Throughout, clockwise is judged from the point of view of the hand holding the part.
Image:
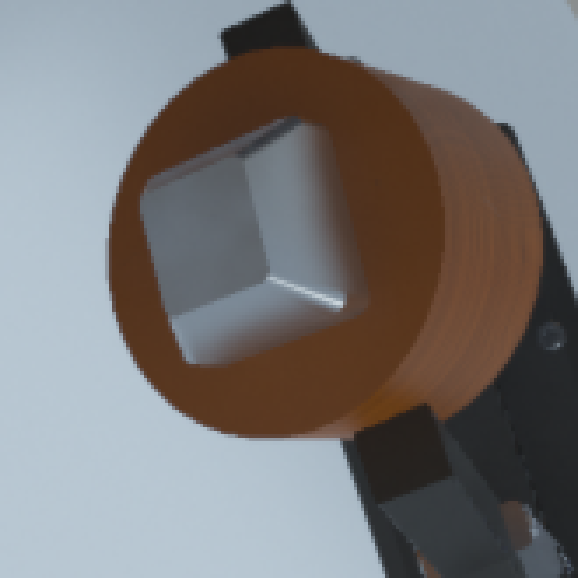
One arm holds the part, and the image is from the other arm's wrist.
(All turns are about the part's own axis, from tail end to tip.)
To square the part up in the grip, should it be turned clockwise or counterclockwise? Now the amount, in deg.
8 deg clockwise
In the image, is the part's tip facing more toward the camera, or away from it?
toward
